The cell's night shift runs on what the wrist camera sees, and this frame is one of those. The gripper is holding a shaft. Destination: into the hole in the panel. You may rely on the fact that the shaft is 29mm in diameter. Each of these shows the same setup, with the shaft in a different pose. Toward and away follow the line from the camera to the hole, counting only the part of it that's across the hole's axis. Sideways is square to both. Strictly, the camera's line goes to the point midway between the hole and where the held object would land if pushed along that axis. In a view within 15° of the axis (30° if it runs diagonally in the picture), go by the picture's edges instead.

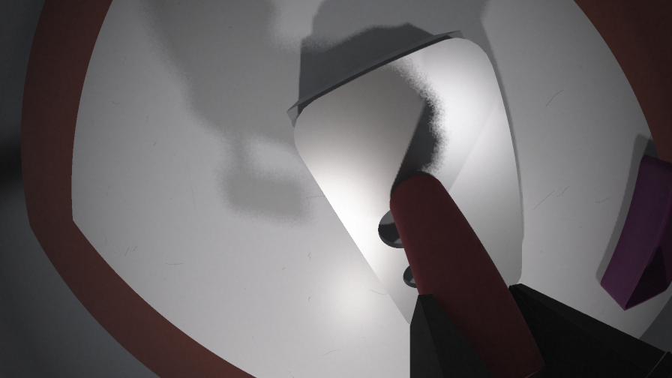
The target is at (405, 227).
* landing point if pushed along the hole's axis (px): (416, 198)
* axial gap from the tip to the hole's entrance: 2 mm

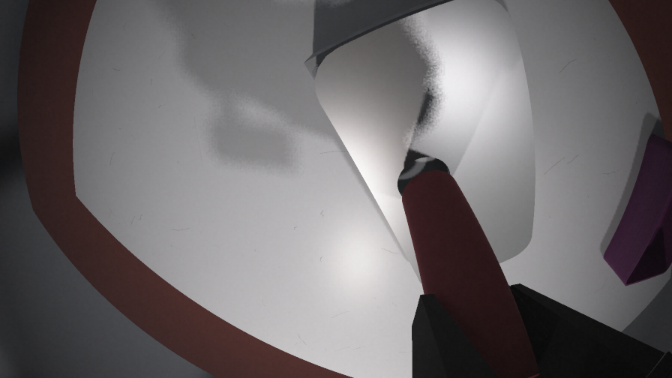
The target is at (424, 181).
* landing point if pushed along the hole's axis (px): (424, 181)
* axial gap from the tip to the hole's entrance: 12 mm

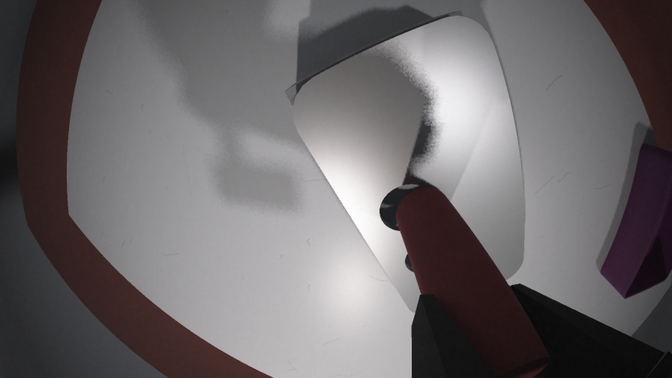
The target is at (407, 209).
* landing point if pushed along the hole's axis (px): (421, 208)
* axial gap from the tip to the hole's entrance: 4 mm

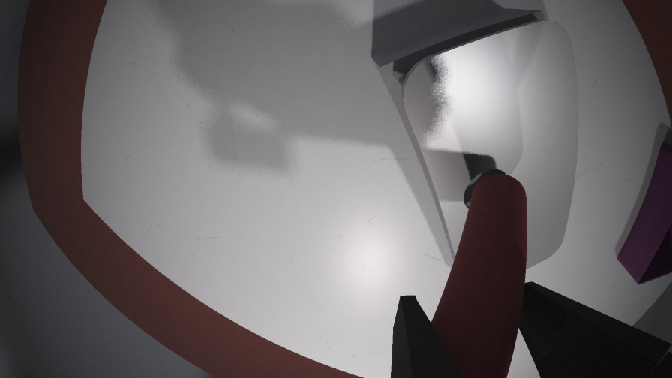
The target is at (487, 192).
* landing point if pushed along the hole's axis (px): (488, 183)
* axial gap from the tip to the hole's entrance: 14 mm

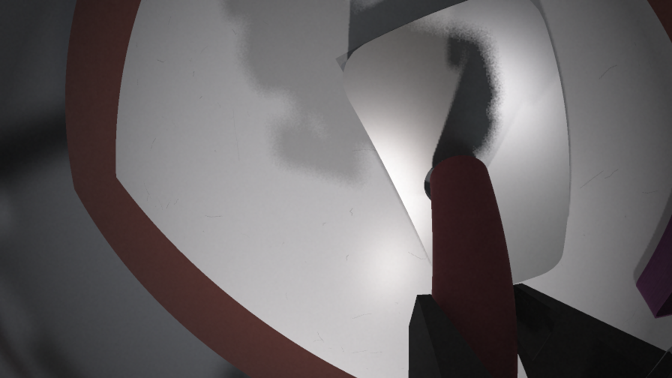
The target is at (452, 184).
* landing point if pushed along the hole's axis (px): (456, 171)
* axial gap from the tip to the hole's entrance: 7 mm

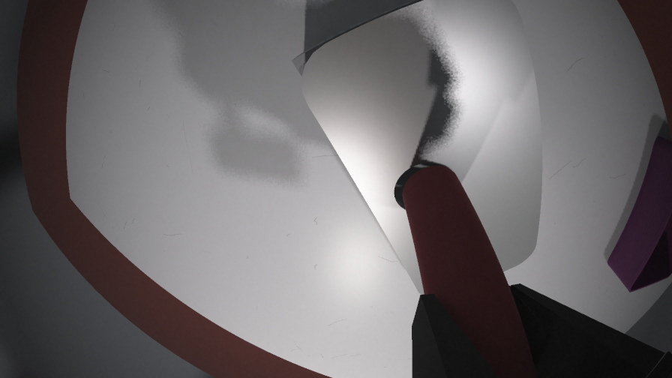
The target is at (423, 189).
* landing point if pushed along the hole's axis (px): (430, 189)
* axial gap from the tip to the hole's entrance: 1 mm

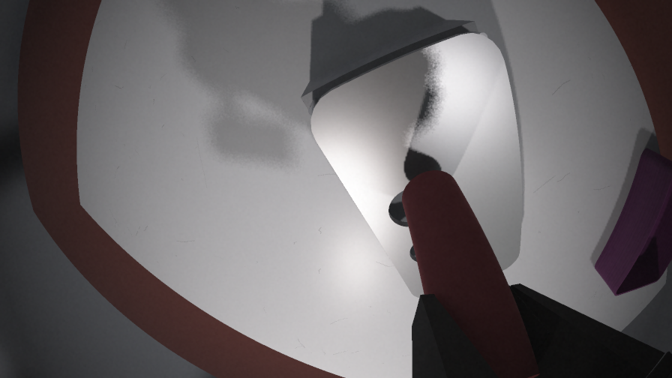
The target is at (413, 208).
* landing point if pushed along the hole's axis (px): (424, 181)
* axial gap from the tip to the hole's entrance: 12 mm

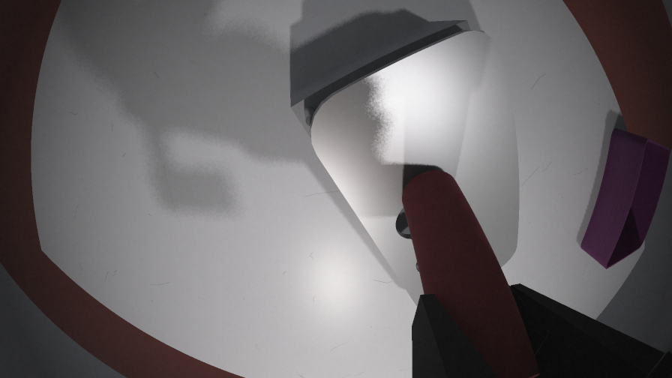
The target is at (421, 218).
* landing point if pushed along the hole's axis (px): (427, 192)
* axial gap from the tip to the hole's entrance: 3 mm
